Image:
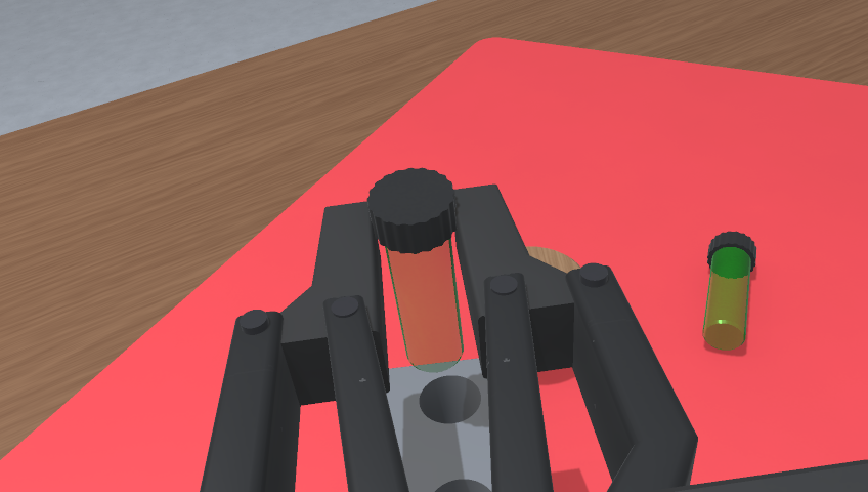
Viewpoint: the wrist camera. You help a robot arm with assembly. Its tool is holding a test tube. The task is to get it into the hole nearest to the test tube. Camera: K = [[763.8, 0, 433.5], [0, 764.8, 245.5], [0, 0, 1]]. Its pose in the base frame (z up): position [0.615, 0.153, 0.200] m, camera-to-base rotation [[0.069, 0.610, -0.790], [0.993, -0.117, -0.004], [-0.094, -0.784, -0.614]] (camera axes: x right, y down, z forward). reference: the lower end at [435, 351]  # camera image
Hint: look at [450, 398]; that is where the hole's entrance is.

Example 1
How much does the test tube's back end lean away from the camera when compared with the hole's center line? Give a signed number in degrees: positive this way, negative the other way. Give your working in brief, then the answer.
If it were straight, the test tube would be seen about 44° from end-on
It's seen about 39° from end-on
Its back end leans 44 - 39 = 5° towards the camera, so its lower end points away from the camera
Final answer: -5
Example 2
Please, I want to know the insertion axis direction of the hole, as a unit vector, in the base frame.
[0.00, 0.00, -1.00]
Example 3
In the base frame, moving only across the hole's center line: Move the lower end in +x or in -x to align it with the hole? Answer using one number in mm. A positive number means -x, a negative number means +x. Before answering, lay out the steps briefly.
Move right ≈ 2.1 mm, along [-0.02, 1.00, 0.00]
Move away from the camera ≈ 2.4 mm, along [-1.00, -0.02, 0.00]
x: 2.1 × -0.02 + 2.4 × -1.0 = -2.4 mm
Final answer: 2.4
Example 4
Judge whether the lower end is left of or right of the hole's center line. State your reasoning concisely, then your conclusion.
Lower end at [435, 351], hole at [450, 398]
Gap along the axis ≈ 20.3 mm
Pushed straight in, it lands at [442, 407]
Its miss has a component of 8.4 px left
Scale that way ≈ 3.91 px/mm
Offset = 8.4 / 3.91 = 2.1 mm
Final answer: Left
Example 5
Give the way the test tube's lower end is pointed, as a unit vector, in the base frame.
[-0.10, 0.01, -0.99]
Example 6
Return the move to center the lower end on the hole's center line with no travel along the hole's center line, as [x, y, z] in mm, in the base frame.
[-2.5, 2.1, 0.0]
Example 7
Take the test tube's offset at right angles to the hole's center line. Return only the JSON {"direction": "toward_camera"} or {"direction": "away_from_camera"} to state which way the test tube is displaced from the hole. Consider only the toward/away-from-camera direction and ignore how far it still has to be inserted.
{"direction": "toward_camera"}
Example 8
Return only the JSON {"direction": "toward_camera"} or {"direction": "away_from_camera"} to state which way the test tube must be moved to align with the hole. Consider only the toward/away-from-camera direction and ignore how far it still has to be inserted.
{"direction": "away_from_camera"}
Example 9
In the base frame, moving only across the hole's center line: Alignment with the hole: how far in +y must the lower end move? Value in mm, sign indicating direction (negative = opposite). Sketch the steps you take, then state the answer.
Move right ≈ 2.1 mm, along [-0.02, 1.00, 0.00]
Move away from the camera ≈ 2.4 mm, along [-1.00, -0.02, 0.00]
y: 2.1 × 1.0 + 2.4 × -0.02 = 2.1 mm
Final answer: 2.1
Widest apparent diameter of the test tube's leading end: 52 px
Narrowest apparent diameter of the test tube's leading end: 41 px
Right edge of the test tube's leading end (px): [460, 347]
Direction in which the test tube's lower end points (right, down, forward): [0.10, 0.72, 0.69]
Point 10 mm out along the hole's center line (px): [446, 372]
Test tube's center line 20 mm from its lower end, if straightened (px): [426, 288]
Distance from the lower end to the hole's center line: 3.2 mm
